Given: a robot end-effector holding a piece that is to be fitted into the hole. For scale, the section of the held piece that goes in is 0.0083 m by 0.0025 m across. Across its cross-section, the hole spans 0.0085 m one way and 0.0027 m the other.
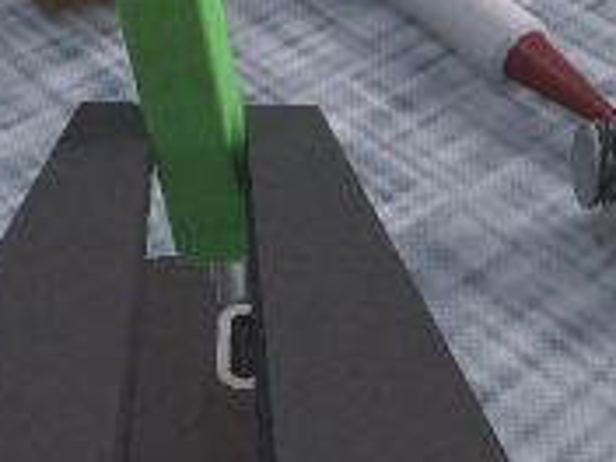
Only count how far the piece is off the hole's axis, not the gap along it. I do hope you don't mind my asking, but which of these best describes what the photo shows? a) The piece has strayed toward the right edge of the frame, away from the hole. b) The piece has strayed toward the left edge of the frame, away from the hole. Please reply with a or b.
b

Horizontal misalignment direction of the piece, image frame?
left

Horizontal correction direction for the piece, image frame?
right

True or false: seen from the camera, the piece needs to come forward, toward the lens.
False

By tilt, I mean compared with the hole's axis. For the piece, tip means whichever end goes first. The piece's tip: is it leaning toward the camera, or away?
toward

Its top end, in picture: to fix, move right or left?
right
